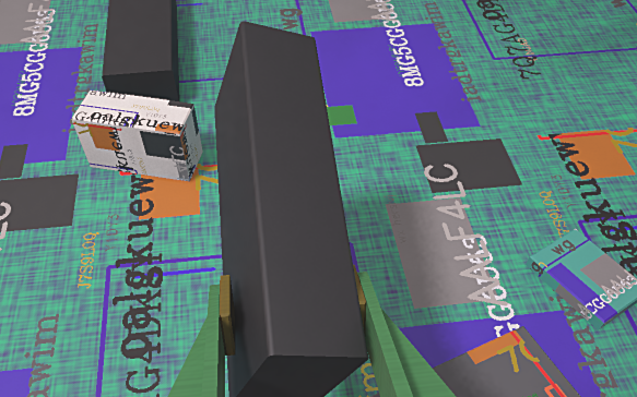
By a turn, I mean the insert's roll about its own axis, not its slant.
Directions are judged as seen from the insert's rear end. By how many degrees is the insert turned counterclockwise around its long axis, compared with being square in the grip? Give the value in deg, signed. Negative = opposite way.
-19
